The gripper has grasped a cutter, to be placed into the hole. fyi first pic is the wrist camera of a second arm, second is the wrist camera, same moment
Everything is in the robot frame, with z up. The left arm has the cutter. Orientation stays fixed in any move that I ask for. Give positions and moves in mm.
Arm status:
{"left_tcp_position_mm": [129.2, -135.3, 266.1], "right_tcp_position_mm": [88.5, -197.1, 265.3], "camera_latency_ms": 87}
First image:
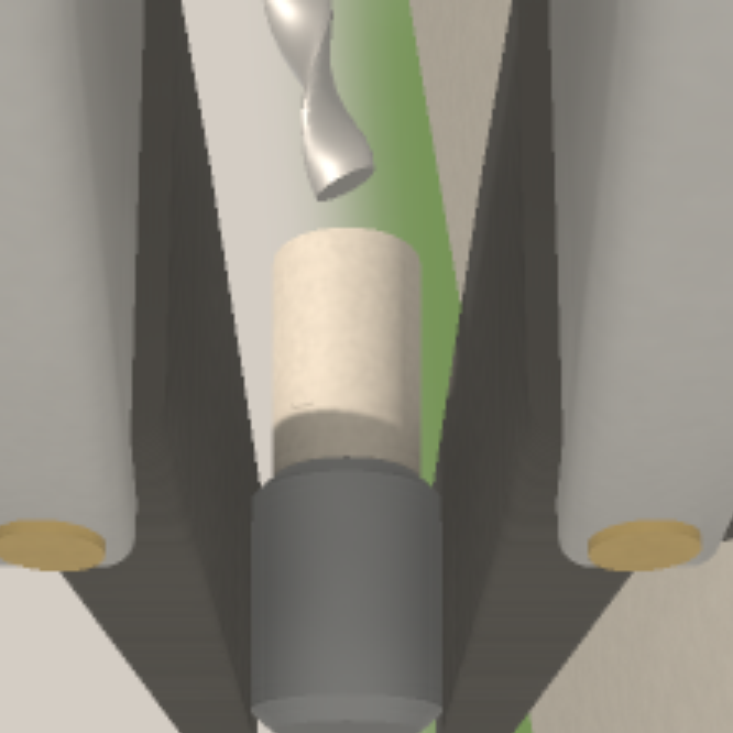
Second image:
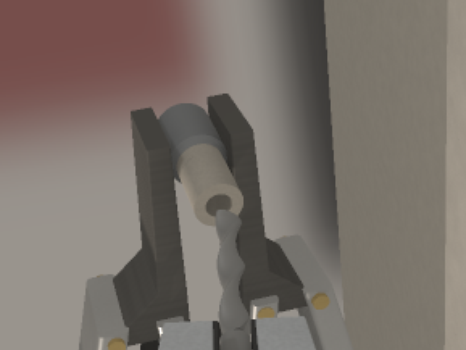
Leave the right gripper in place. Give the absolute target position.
[88.5, -197.1, 265.3]
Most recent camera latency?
87 ms
